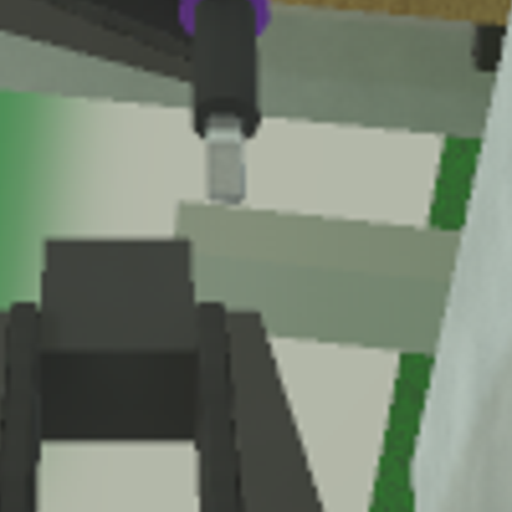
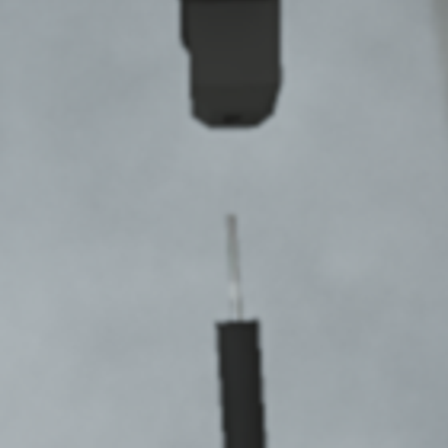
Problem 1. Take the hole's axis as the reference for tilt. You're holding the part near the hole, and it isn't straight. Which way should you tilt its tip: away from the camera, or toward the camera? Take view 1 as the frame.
away
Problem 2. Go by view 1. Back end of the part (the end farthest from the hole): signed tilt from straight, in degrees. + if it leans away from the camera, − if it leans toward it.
3°
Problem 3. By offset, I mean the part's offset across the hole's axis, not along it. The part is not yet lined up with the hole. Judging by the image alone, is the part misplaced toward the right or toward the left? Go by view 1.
Toward the right
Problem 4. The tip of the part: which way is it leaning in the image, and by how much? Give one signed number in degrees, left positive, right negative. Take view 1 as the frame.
3°
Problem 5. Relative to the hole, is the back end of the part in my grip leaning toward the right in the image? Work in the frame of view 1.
Yes
